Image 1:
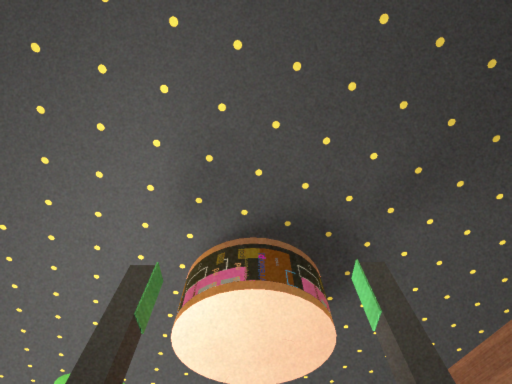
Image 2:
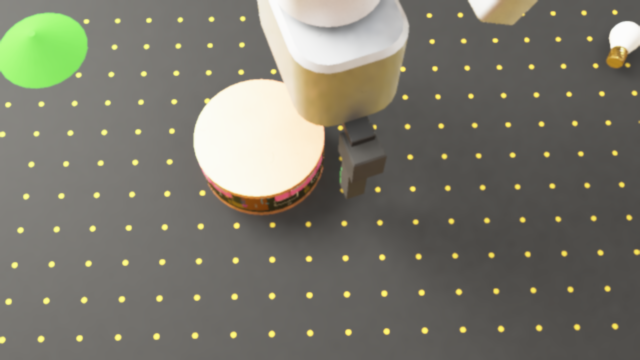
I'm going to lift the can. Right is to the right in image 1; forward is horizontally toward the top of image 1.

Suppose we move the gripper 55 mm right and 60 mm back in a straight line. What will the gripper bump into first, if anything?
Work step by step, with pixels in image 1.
Path of the gripper's tip: (257, 270) to (351, 344)
Height above the table: 27 mm to 27 mm
After 16 mm, a finger hits the can at (185, 312).
Answer: The can
